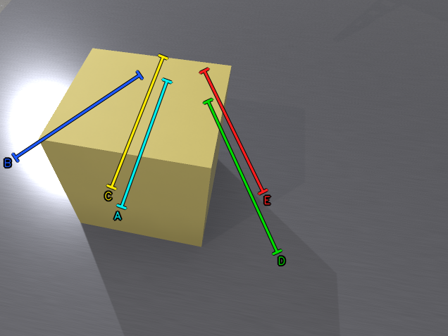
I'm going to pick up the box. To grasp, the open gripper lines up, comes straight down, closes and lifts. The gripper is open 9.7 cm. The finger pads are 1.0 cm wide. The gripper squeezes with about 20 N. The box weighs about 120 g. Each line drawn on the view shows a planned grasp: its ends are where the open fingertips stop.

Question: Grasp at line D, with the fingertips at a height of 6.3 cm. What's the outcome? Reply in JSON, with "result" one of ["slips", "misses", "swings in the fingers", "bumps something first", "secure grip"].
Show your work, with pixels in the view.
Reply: Open fingertips: [208, 101] and [277, 252]
Way in: a finger hits the box at [201, 73].
Answer: {"result": "bumps something first"}
